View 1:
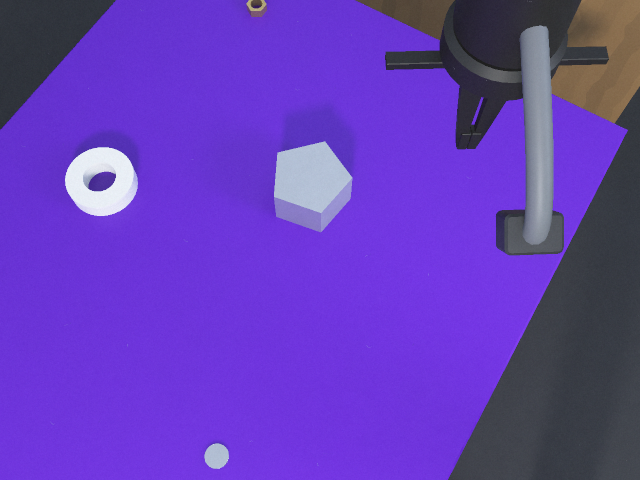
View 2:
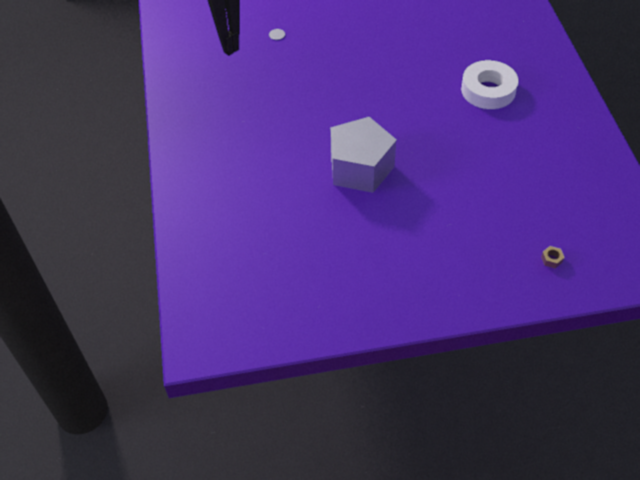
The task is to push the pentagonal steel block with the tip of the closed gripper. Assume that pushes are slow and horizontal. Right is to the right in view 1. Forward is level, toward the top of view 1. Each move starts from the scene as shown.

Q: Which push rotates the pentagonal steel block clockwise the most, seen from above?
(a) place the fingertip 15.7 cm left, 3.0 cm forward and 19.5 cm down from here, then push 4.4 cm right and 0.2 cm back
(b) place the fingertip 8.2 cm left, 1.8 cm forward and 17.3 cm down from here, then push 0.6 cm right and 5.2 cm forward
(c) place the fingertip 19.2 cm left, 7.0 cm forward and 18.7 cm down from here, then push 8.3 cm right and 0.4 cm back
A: (c)

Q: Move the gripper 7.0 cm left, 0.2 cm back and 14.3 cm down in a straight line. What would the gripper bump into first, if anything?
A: Nothing

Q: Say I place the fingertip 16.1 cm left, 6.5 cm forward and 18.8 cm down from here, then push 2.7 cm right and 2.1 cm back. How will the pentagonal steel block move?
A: It slides, and turns counterclockwise by about 25° (seen from above).

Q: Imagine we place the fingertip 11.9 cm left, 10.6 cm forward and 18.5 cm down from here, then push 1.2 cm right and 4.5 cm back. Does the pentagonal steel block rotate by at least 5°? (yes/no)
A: yes

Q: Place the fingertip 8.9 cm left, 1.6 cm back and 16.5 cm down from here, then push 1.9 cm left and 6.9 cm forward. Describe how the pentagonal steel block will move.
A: It slides along with almost no turn.

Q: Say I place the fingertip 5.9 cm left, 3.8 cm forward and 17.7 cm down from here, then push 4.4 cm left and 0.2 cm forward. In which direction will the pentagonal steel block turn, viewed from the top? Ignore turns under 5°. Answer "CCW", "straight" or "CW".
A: CW

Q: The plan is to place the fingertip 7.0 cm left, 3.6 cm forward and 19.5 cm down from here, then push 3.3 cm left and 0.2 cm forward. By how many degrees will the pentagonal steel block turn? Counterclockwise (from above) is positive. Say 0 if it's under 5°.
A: -27

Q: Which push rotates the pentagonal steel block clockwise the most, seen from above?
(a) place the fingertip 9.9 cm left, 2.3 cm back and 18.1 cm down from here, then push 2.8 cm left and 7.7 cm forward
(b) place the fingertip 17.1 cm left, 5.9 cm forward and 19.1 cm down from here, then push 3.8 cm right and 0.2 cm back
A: (a)

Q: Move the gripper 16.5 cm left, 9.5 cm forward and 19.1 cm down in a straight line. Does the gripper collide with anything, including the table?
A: Yes

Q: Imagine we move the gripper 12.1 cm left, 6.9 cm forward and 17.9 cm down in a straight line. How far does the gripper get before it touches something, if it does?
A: About 19.9 cm
